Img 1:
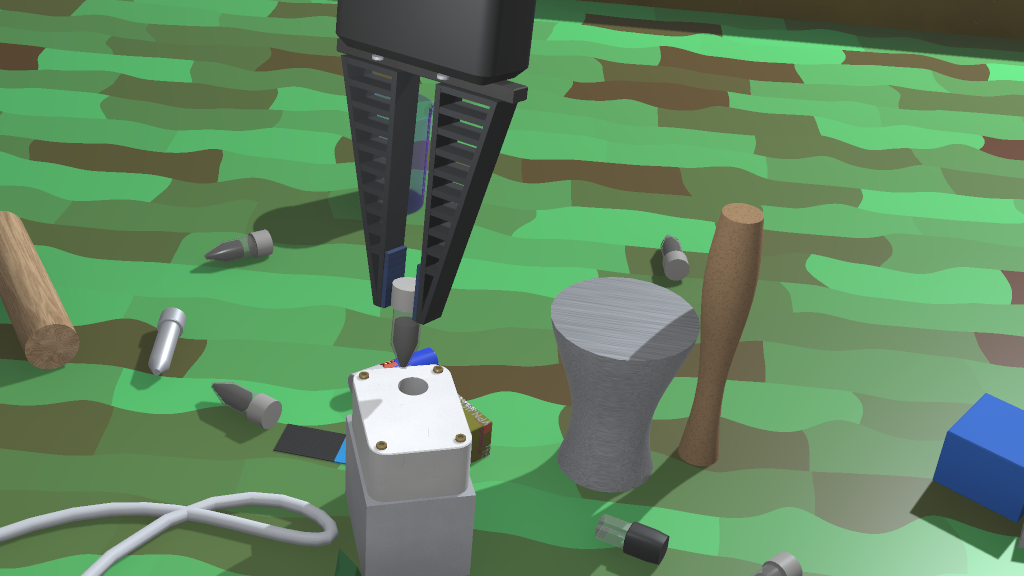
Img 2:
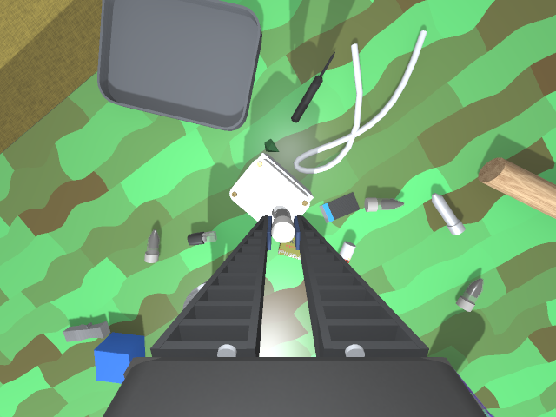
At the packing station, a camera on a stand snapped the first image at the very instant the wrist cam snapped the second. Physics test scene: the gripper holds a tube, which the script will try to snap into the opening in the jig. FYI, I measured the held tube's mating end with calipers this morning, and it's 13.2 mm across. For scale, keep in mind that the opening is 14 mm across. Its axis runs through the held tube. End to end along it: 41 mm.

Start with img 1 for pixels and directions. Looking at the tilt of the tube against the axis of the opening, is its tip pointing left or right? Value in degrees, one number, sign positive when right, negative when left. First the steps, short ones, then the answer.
Tip at (402, 367)
30 mm back along its center line: (408, 307)
If it were straight, that would be at (405, 312)
The difference has a component of 3.1 px right
At about 2.27 px/mm, that's 3.1 / 2.27 = 1.4 mm
Its tail end leans asin(1.4 / 30) = 3° that way, so its tip points left
Answer: -3
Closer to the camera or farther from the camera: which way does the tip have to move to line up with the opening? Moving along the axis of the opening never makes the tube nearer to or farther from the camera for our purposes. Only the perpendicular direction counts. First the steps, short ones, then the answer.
Img 1: tip at (402, 367), opening at (413, 386)
Img 2: tip at (282, 210), opening at (279, 213)
Let g be the gap along the axis, d the offset away from img 1's camera, and s the offset to the right in img 1
s ≈ -5.0 mm
In img 1 it looks 8.2 mm out along the axis: 0.8 g + 0.6 d = 8.2
In img 2 it looks 1.3 mm across the axis (right is positive): 0.79 d - 0.61 s = 1.3
Solving: g = 11.9 mm, d = -2.2 mm
Answer: Farther
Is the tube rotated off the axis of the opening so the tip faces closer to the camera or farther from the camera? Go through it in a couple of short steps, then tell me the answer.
If it were straight, the tube would be seen about 54° from end-on
It's seen about 63° from end-on
Its tail end leans 63 - 54 = 9° farther from the camera, so its tip points closer to the camera
Answer: Closer
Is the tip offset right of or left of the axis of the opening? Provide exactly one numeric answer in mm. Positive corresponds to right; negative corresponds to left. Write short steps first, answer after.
Tip at (402, 367), opening at (413, 386)
Gap along the axis ≈ 11.9 mm
Pushed straight in, it lands at (402, 388)
Its miss has a component of 10.9 px left
Scale that way ≈ 2.19 px/mm
Offset = 10.9 / 2.19 = 5.0 mm
Answer: -5.0
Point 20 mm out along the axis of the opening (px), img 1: (414, 350)
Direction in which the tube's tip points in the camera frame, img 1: [-0.11, 0.91, 0.39]
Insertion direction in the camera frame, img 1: [-0.07, 0.84, 0.54]
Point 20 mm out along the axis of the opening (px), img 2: (278, 218)
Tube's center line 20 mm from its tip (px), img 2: (282, 220)
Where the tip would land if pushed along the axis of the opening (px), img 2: (282, 207)
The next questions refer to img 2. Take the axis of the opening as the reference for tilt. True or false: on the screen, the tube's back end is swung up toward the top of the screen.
False
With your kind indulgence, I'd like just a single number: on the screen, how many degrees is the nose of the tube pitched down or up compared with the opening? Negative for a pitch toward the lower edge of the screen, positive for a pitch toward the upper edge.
+9°
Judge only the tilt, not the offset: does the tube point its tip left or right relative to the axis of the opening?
Left
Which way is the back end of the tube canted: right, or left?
It's canted right.
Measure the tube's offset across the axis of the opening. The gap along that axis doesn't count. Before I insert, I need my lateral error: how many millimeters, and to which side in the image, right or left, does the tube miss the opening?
2.6 mm, right
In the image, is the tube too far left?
No
